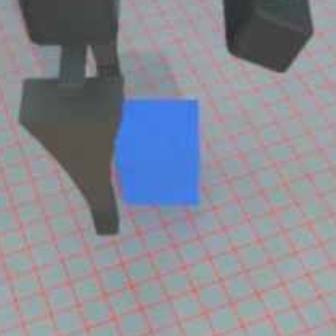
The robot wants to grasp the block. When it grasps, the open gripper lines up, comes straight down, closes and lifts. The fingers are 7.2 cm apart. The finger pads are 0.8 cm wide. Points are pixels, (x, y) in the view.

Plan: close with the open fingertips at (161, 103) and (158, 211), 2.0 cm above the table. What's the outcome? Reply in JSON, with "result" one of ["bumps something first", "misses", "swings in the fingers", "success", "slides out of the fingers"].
{"result": "success"}
